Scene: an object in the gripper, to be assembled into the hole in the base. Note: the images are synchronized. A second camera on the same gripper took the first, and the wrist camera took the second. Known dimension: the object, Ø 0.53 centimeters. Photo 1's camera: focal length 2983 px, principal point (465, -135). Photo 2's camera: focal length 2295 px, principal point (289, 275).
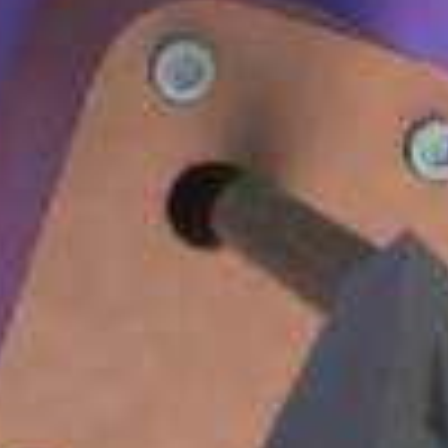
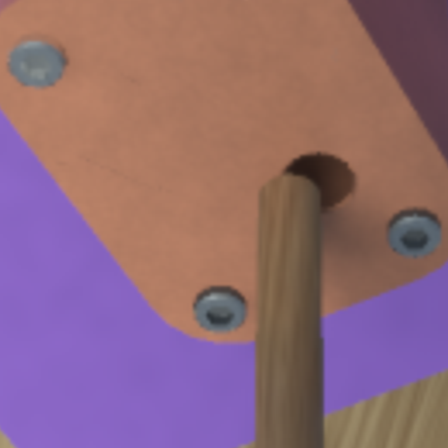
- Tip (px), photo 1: (250, 215)
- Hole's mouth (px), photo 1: (211, 205)
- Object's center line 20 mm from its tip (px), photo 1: (328, 266)
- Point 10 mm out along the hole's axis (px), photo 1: (241, 232)
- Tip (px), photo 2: (289, 198)
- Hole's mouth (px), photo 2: (317, 183)
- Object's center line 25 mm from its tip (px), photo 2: (289, 415)
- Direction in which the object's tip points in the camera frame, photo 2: [0.00, -0.69, 0.72]
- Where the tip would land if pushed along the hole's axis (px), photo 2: (289, 196)
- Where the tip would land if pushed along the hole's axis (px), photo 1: (249, 214)
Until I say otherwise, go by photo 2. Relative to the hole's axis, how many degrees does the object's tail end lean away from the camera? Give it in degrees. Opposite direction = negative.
2
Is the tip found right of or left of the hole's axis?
Left
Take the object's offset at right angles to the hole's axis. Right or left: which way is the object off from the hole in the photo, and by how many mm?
Left, 2 mm
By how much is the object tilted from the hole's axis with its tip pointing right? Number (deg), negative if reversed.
0
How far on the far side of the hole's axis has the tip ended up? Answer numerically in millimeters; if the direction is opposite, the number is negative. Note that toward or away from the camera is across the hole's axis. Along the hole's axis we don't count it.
1
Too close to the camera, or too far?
Too far.
